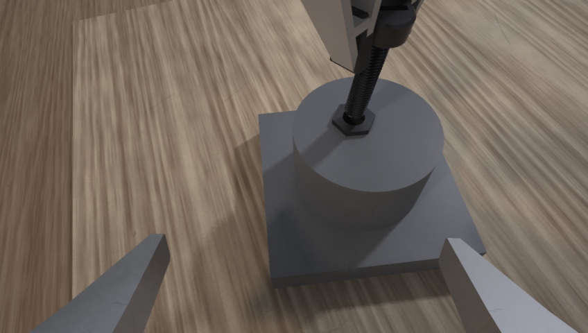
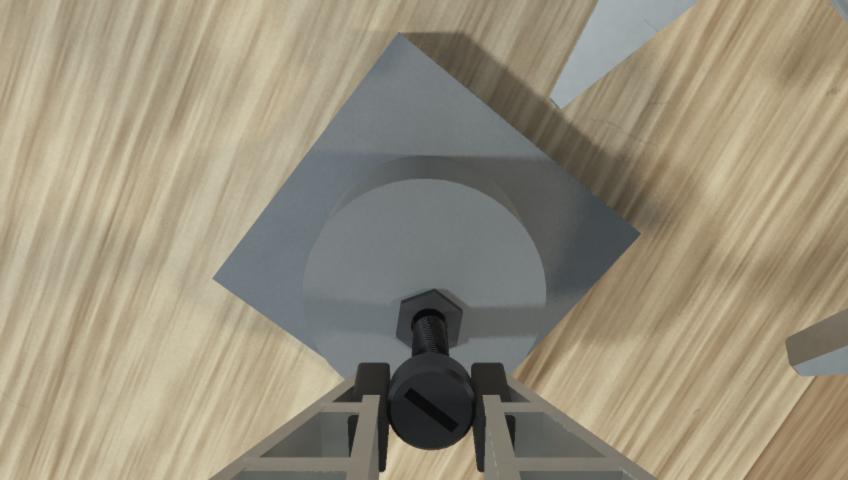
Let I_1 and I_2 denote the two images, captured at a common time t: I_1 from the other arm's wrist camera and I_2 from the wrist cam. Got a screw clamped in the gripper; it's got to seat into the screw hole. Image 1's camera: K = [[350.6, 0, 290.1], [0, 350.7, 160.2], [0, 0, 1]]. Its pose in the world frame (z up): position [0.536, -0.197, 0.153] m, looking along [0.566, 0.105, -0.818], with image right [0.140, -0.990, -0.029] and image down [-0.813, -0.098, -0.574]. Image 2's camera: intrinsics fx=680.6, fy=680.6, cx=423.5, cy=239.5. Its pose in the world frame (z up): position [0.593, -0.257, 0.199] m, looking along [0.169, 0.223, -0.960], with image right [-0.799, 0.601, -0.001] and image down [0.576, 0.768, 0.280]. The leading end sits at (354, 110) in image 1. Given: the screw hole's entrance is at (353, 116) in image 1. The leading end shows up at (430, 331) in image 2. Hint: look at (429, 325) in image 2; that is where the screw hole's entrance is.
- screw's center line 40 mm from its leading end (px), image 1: (385, 21)
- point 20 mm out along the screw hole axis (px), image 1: (360, 77)
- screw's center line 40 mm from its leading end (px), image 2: (431, 400)
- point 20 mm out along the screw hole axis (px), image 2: (429, 363)
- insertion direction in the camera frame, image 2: [0.00, -0.28, 0.96]
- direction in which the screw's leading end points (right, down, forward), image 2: [0.00, -0.16, 0.99]
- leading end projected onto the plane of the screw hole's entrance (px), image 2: (430, 325)
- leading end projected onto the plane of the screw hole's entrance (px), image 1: (353, 117)

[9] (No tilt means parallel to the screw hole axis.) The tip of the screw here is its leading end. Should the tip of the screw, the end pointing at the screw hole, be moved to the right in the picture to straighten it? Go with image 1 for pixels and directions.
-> Yes

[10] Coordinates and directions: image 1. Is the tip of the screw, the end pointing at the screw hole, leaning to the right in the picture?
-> No

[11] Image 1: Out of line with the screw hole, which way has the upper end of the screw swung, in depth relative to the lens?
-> Toward the lens

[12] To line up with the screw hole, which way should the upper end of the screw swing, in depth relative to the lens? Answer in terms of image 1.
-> Away from the lens

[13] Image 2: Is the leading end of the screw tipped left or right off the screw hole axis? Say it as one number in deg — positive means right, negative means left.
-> 0
